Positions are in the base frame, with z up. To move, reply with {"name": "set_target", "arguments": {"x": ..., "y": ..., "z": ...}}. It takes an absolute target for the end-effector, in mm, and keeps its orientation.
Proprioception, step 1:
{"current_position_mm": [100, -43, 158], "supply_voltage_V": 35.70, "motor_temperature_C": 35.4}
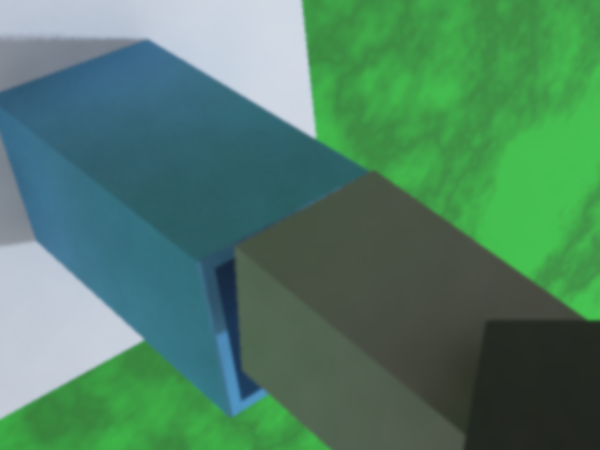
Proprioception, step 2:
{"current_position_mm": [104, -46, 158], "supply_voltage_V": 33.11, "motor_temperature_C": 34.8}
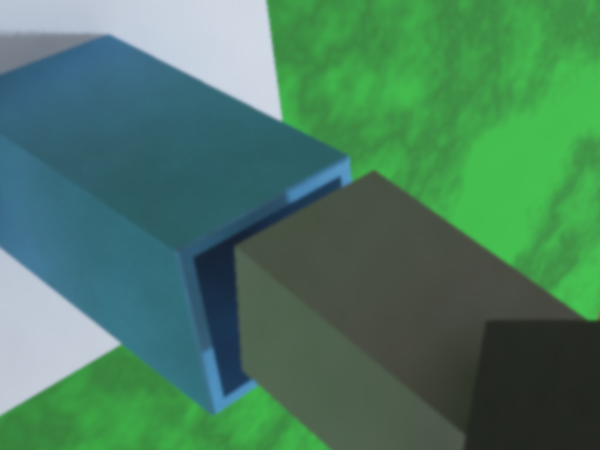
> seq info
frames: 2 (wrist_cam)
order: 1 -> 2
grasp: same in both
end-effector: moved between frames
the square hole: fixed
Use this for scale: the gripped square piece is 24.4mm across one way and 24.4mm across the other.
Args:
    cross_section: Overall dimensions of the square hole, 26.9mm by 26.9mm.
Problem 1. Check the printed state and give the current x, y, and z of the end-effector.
[104, -46, 158]

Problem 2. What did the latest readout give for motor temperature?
34.8 C

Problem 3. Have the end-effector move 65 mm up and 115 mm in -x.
{"name": "set_target", "arguments": {"x": -11, "y": -46, "z": 223}}

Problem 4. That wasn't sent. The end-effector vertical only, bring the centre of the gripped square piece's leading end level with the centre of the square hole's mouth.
{"name": "set_target", "arguments": {"x": 104, "y": -46, "z": 151}}

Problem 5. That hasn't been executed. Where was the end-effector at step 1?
[100, -43, 158]
